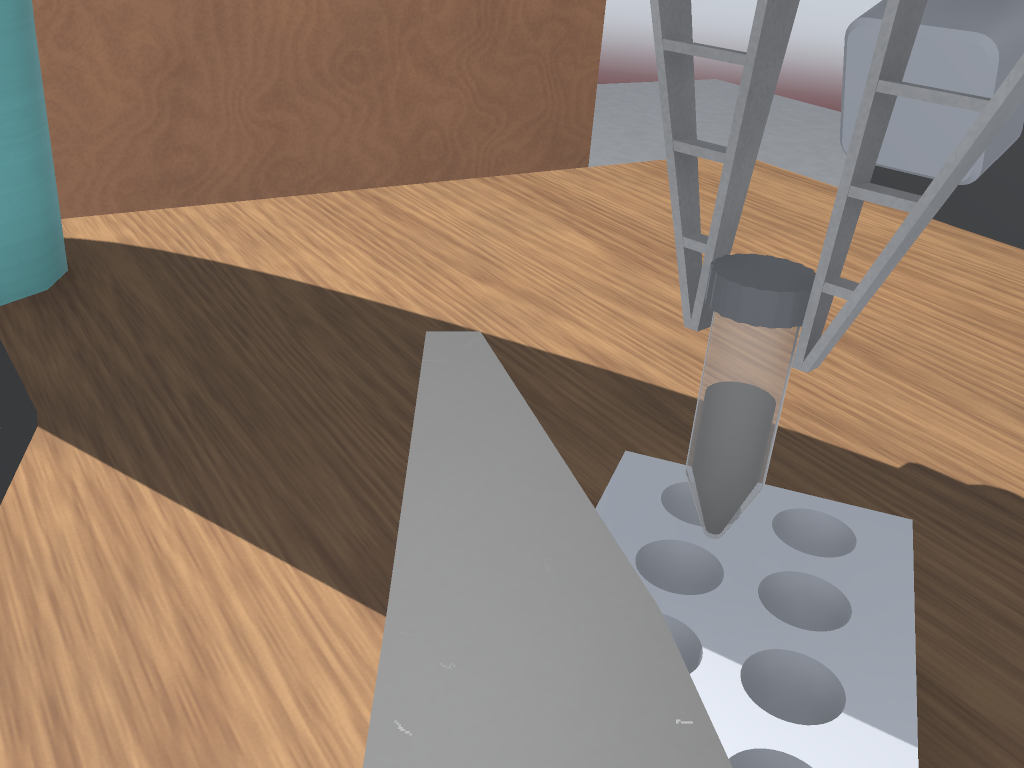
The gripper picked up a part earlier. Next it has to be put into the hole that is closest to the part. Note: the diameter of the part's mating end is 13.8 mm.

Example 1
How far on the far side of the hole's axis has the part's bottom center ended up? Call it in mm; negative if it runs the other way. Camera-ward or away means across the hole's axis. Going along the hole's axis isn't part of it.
-2
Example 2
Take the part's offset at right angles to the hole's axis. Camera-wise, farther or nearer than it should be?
Nearer
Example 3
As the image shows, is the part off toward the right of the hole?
Yes
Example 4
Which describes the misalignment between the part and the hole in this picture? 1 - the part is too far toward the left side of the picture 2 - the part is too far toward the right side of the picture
2
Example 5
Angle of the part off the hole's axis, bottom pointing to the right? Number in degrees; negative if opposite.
0
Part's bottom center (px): (713, 533)
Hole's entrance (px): (679, 566)
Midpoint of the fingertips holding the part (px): (749, 346)
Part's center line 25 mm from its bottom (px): (737, 412)
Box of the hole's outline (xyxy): [635, 539, 724, 595]
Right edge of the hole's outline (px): (723, 576)
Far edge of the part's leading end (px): (713, 528)
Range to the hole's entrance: 18.7 cm
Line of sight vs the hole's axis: 54 degrees
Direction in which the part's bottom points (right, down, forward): [-0.07, 0.89, 0.45]
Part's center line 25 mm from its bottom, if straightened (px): (737, 412)
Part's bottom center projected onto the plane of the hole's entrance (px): (703, 578)
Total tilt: 0 degrees
